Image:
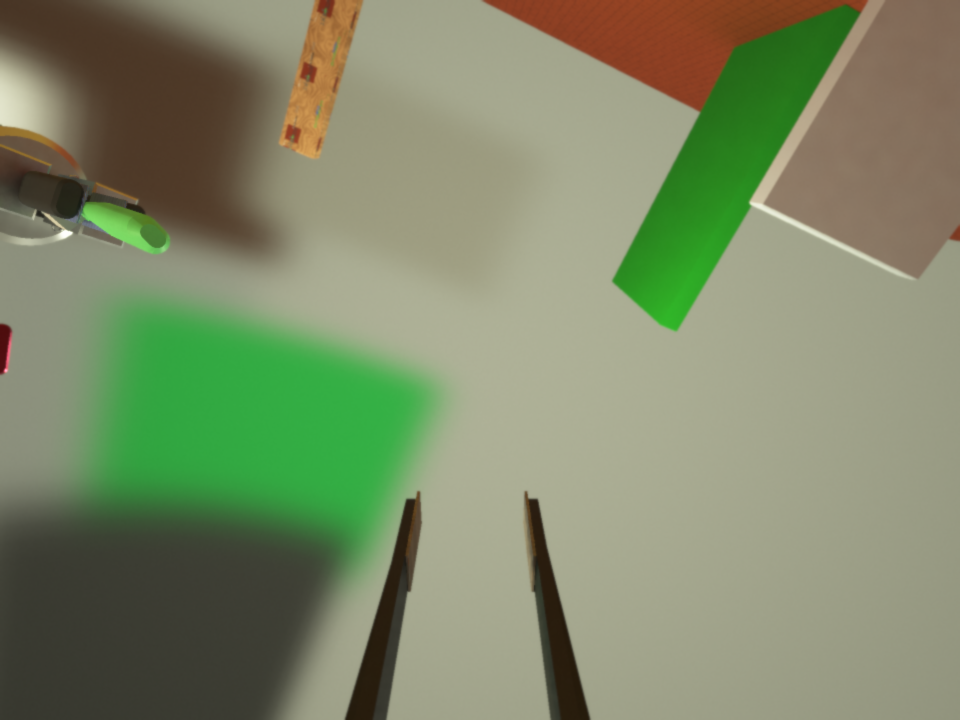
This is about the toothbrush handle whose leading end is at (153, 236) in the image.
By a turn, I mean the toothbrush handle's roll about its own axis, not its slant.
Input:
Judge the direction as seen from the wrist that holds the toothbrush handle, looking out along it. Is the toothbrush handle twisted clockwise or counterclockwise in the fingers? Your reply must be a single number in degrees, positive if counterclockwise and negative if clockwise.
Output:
28
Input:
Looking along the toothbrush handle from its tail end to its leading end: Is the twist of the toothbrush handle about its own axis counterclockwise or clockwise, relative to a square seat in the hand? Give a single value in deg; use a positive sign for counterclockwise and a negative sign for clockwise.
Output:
28
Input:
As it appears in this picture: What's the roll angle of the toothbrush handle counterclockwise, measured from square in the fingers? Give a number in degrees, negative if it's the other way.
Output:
-28
